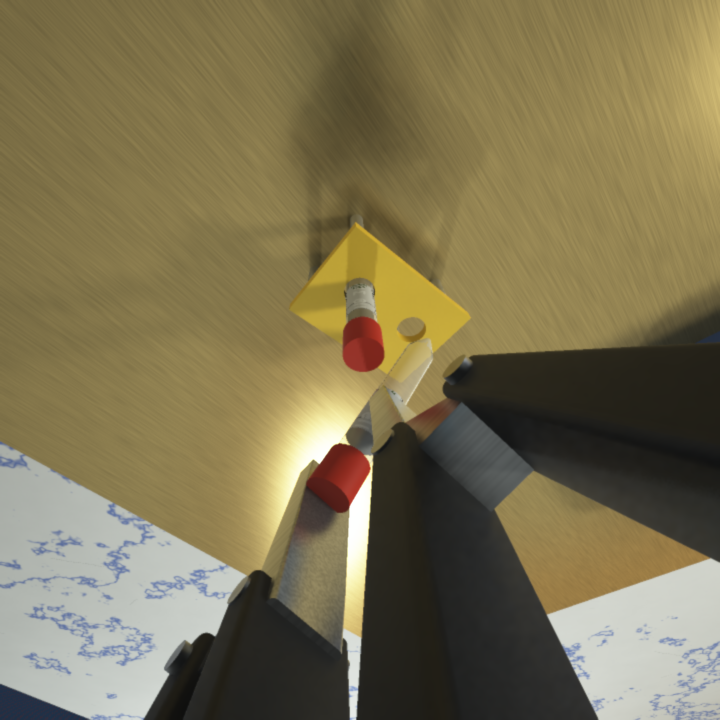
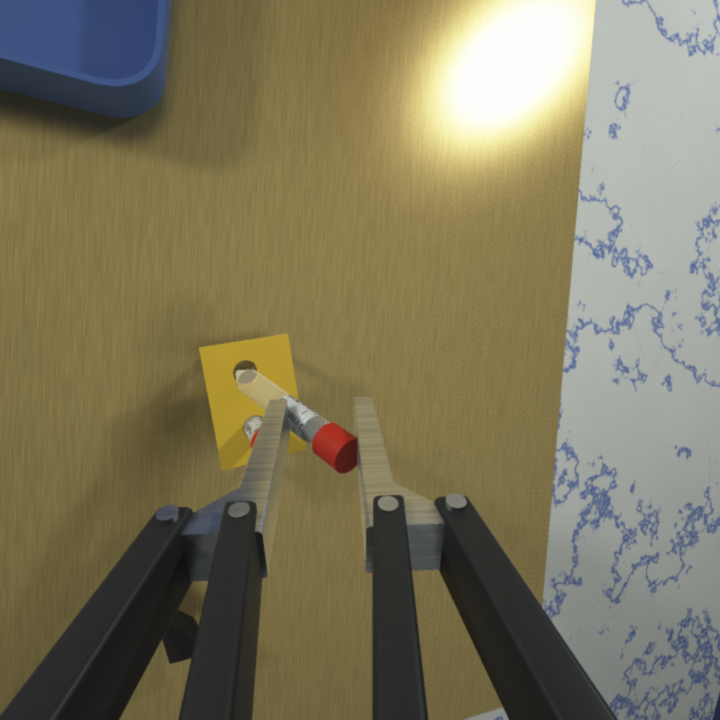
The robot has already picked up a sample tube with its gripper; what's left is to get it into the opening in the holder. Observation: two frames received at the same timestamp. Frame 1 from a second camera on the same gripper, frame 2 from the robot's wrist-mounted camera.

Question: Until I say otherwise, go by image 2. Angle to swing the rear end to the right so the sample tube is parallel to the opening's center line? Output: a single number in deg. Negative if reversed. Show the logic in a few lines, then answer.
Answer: Tip at (238,373)
50 mm back along its center line: (310,427)
If it were straight, that would be at (255,388)
The difference has a component of 58.4 px to the right
At about 3.17 px/mm, that's 58.4 / 3.17 = 18.4 mm
Its rear end leans asin(18.4 / 50) = 22° that way, so its tip points to the left
Answer: -22
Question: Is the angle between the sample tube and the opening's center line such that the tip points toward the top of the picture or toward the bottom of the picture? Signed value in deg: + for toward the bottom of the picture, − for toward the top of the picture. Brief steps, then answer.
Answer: Tip at (238,373)
50 mm back along its center line: (310,427)
If it were straight, that would be at (255,388)
The difference has a component of 45.7 px toward the bottom of the picture
At about 3.15 px/mm, that's 45.7 / 3.15 = 14.5 mm
Its rear end leans asin(14.5 / 50) = 17° that way, so its tip points toward the top of the picture
Answer: -17
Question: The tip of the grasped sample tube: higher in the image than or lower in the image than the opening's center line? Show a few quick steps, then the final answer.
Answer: Tip at (238,373), opening at (246,372)
Gap along the axis ≈ 11.1 mm
Pushed straight in, it lands at (235,370)
Its miss has a component of 2.4 px toward the top of the picture
Scale that way ≈ 2.3 px/mm
Offset = 2.4 / 2.3 = 1.0 mm
Answer: Higher
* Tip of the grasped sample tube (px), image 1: (427,340)
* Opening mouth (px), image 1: (411,329)
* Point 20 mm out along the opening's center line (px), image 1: (419,361)
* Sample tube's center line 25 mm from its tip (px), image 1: (400,382)
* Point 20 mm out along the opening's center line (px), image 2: (252,377)
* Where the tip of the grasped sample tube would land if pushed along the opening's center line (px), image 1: (422,324)
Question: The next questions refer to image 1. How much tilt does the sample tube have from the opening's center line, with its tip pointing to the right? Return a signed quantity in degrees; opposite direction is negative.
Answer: 27
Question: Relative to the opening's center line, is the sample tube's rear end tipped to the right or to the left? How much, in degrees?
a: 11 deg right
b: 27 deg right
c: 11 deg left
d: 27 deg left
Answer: d
